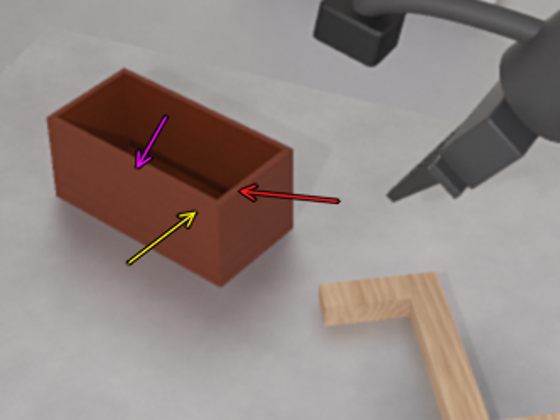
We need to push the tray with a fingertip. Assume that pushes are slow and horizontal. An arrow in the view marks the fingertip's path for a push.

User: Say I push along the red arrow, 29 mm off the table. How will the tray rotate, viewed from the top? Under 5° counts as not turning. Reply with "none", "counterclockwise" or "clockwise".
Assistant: none
